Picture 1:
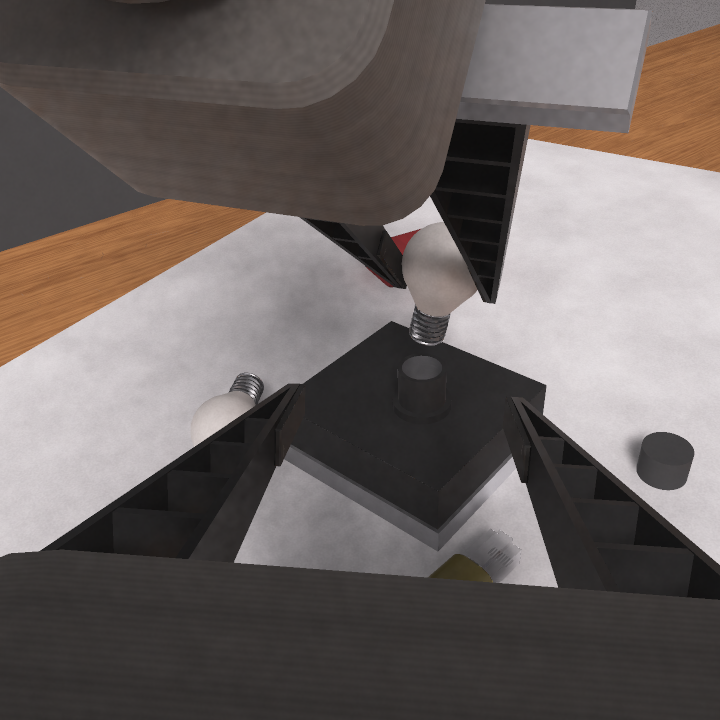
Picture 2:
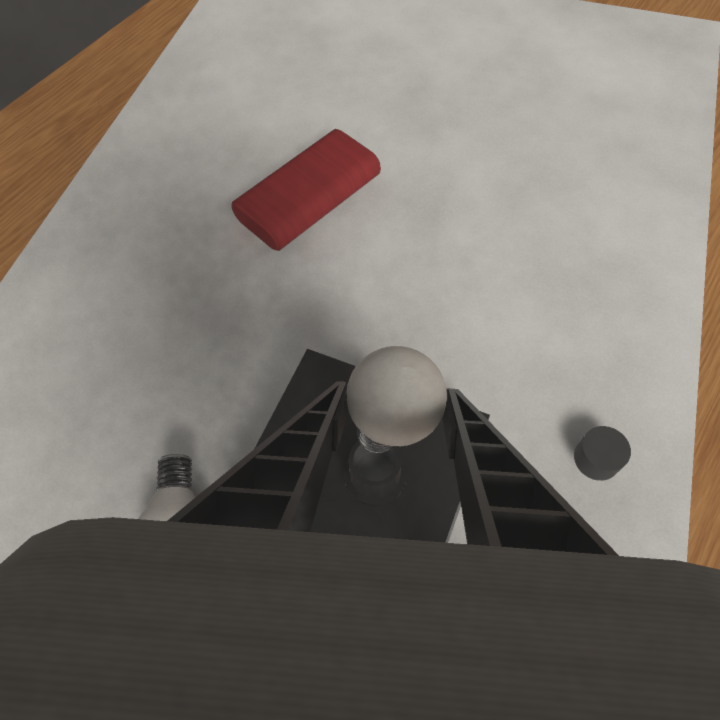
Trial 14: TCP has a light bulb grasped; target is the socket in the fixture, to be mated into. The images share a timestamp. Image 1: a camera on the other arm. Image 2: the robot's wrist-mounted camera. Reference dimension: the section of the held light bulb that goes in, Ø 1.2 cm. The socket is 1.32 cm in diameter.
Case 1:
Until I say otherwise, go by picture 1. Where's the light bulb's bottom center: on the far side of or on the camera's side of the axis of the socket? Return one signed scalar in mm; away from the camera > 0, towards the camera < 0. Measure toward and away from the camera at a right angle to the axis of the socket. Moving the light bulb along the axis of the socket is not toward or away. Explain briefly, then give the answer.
Picture 1: bottom at [426, 335], socket at [422, 367]
Picture 2: bottom at [376, 434], socket at [375, 459]
Let g be the gap along the axis, d the offset away from picture 1's camera, and s the offset to the right in picture 1
s ≈ 1.4 mm
In picture 1 it looks 10.4 mm out along the axis: 0.8 g + 0.6 d = 10.4
In picture 2 it looks 7.2 mm out along the axis: 0.33 g + 0.92 d + 0.22 s = 7.2
Solving: g = 10.1 mm, d = 3.9 mm
Answer: 3.9
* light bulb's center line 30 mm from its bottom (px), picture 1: [445, 256]
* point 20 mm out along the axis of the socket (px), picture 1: [422, 316]
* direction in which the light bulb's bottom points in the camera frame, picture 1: [-0.14, 0.77, 0.63]
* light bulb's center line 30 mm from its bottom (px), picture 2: [399, 390]
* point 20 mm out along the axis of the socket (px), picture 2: [374, 435]
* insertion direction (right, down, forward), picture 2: [0.03, 0.48, 0.88]
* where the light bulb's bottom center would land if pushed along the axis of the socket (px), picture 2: [376, 447]
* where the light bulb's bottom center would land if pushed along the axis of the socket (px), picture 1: [426, 360]
